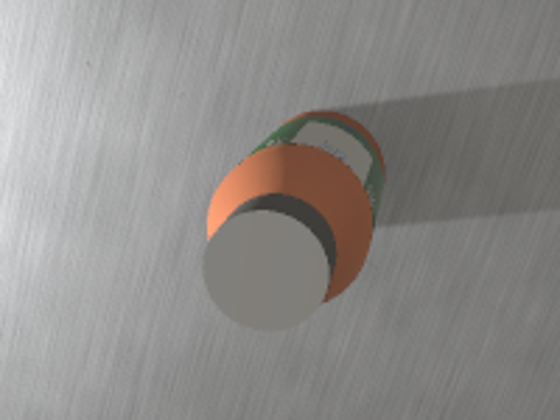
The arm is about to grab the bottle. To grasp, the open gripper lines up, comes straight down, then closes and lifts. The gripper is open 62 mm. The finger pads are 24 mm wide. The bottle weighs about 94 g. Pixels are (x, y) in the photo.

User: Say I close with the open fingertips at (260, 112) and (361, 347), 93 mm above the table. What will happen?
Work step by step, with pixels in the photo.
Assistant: Way in: clear.
The fingers overlap it by 19 mm from their tips.
Width at the pads: 27 mm
Once gripped, the pads press on it head-on.
Weight: about 94 g
Center of mass: (304, 206), 6 mm horizontally from the middle of where it's gripped
The pads can hold that.
Answer: It's held firmly, and lifts cleanly.
